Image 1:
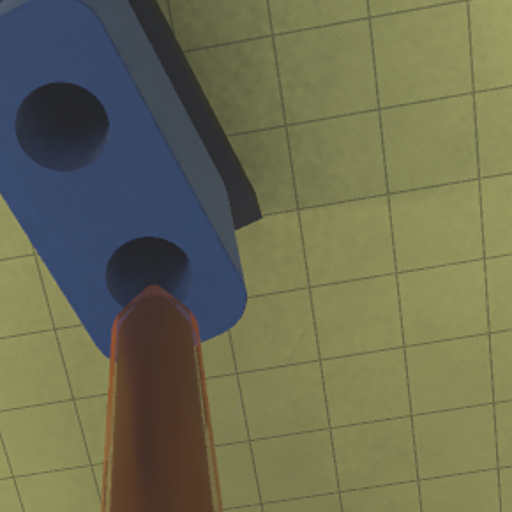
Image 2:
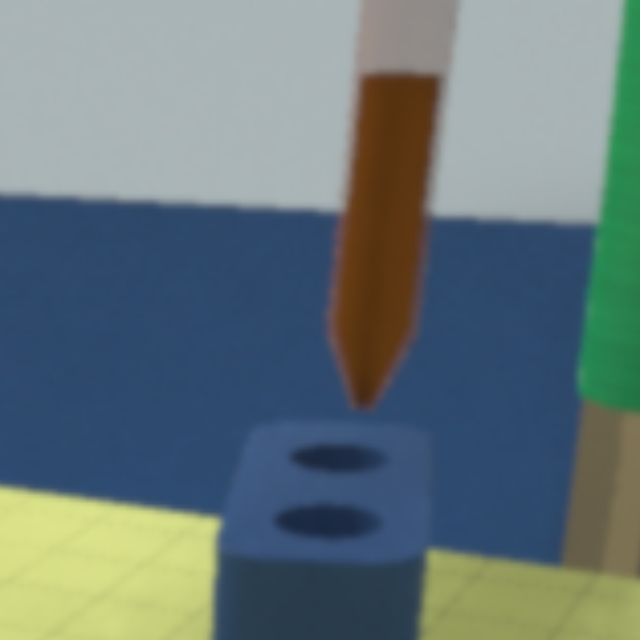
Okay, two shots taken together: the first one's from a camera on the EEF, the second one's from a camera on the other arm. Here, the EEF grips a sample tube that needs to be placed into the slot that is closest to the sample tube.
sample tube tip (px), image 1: [153, 293]
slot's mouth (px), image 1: [149, 276]
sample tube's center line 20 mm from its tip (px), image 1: [156, 358]
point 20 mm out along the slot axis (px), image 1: [147, 332]
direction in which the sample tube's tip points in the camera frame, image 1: [-0.03, -0.28, 0.96]
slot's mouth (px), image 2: [327, 521]
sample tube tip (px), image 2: [362, 408]
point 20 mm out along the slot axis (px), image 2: [335, 408]
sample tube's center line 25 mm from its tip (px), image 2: [379, 259]
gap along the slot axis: 18.4 mm
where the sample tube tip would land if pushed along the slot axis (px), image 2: [355, 511]
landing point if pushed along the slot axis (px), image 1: [154, 245]

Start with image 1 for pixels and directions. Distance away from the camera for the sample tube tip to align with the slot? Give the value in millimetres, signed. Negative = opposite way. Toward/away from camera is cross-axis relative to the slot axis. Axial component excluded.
7.3

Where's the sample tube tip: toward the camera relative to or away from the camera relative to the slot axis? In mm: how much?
7.3 mm toward

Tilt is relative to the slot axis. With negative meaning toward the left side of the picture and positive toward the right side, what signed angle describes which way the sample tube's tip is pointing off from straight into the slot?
-2°

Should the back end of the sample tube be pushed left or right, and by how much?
Left, 2°

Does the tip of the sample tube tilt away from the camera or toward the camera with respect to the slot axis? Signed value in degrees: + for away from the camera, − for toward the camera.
1
